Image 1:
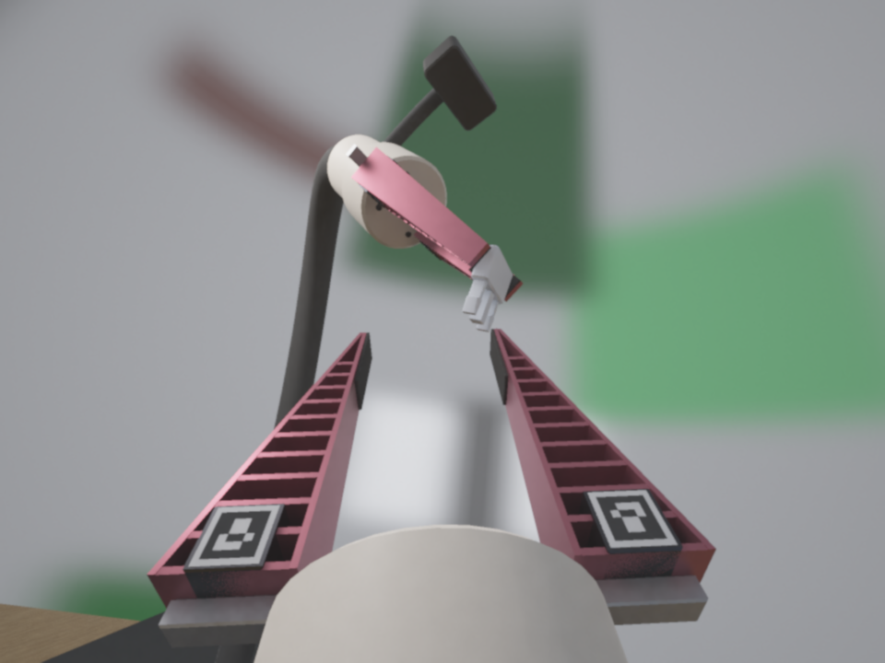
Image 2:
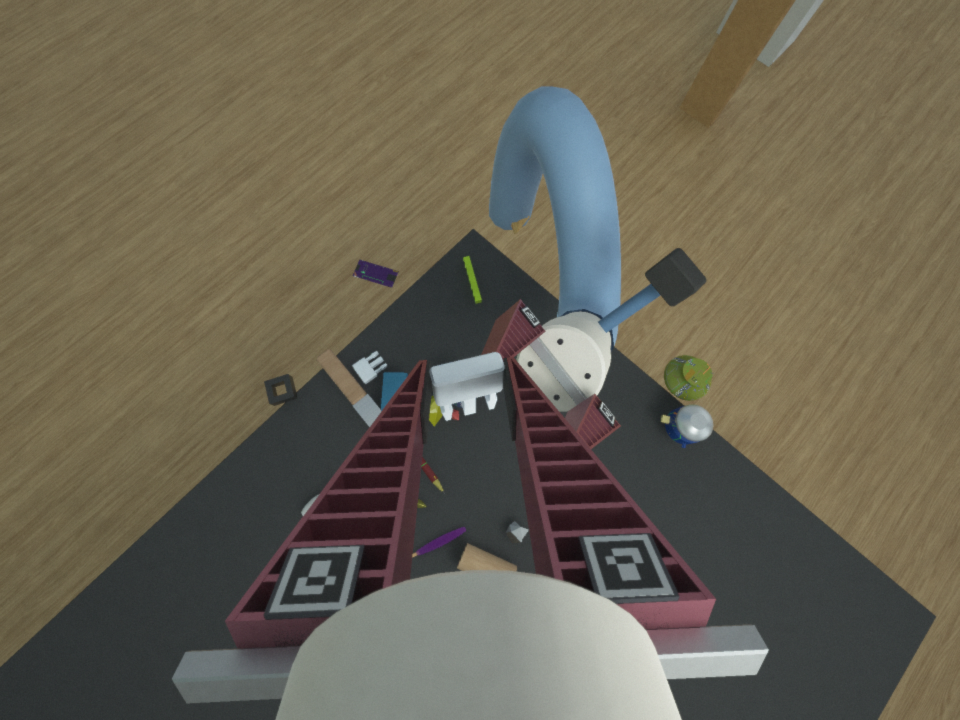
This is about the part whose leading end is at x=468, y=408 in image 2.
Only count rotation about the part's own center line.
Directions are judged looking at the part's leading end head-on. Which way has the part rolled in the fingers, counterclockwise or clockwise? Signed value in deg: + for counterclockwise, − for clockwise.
-14
